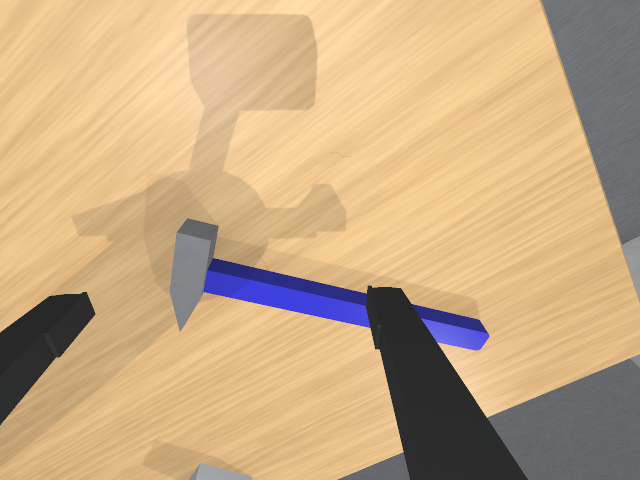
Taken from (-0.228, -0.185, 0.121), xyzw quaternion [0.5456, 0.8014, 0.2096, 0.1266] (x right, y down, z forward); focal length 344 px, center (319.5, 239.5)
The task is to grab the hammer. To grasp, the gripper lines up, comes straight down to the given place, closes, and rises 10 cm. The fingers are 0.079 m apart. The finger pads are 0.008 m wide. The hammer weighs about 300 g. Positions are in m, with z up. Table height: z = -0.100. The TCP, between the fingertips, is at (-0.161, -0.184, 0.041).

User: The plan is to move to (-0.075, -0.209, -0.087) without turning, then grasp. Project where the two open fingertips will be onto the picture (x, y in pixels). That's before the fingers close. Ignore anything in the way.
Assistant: (144, 267) and (256, 265)

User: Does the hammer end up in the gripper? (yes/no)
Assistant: yes

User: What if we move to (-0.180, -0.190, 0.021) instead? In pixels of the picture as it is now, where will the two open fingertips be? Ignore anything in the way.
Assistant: (112, 211) and (364, 206)

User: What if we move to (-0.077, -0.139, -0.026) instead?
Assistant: (223, 356) and (356, 353)

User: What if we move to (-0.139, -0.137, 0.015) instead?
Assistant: (244, 334) and (436, 329)

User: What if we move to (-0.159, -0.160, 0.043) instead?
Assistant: (173, 334) and (435, 328)

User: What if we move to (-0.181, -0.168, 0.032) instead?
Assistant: (171, 247) and (437, 242)

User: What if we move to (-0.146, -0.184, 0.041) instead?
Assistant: (87, 340) and (345, 333)

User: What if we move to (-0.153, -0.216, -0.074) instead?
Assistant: (144, 169) and (282, 167)

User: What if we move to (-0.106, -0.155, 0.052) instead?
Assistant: (148, 464) and (376, 457)
